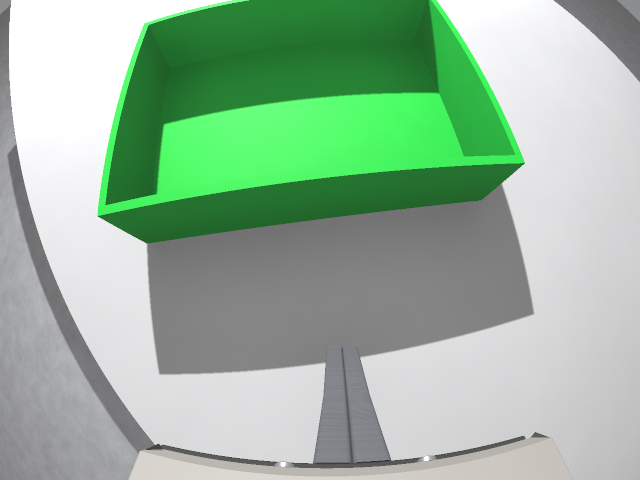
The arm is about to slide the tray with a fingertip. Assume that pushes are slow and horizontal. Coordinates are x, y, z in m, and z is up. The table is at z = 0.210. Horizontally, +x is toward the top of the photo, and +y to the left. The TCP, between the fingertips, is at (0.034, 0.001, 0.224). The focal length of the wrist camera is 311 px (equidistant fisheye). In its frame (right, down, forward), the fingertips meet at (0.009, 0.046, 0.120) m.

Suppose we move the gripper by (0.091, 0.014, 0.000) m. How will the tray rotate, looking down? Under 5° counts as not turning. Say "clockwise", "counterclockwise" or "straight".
straight
